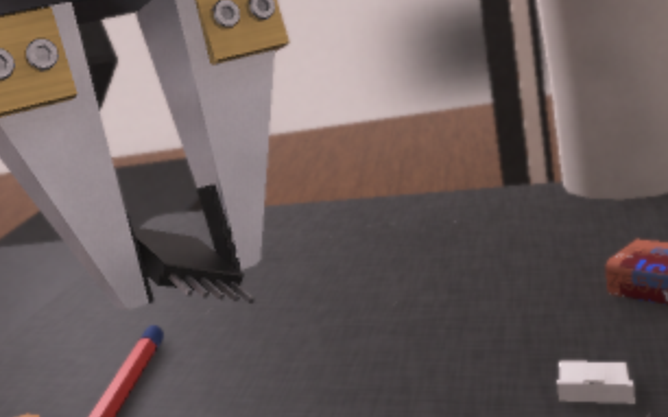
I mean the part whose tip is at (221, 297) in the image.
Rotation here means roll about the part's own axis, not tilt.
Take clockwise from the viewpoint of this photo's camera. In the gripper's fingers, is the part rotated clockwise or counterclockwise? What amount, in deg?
clockwise, 27°
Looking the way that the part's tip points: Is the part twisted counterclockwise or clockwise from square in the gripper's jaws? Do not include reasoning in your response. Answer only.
counterclockwise
